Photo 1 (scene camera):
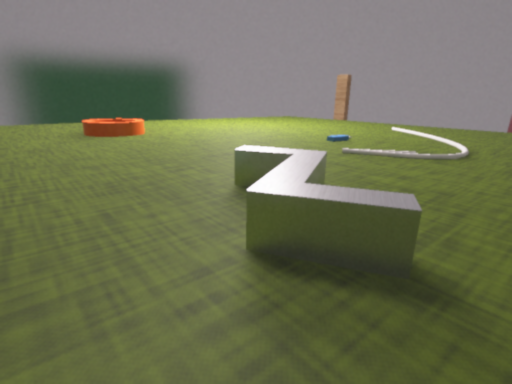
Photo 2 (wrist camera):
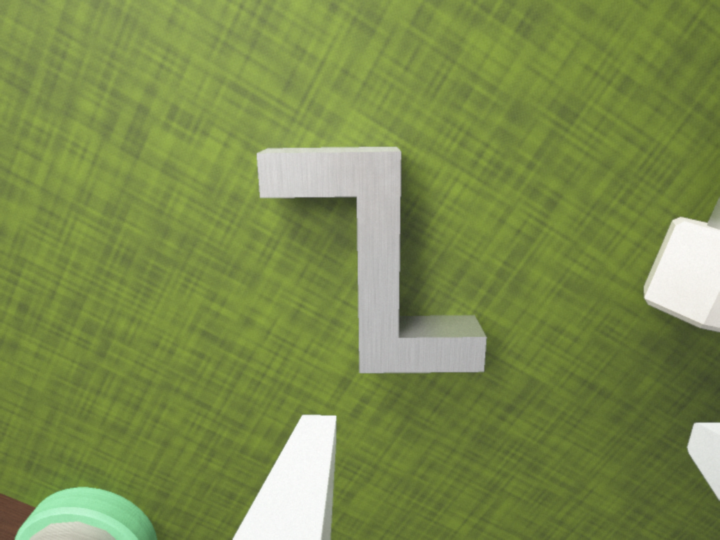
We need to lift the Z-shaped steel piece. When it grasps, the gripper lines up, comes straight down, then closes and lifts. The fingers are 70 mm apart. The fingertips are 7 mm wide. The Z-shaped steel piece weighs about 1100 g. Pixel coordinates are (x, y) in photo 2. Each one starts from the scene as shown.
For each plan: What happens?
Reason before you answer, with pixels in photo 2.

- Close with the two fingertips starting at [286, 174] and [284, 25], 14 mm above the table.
Way in: a finger hits the Z-shaped steel piece at [288, 188].
Answer: A finger hits the Z-shaped steel piece on the way in.

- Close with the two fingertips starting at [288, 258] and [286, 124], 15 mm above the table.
Way in: clear.
The fingers overlap it by 14 mm from their tips.
Width at the pads: 22 mm
Once gripped, the pads press on it about 5° from head-on.
Weight: about 1100 g
Center of mass: [377, 262], 68 mm horizontally from the middle of where it's gripped
That's more twist than the pads can resist.
Answer: It swings in the fingers, since they grip too far from its center of mass.
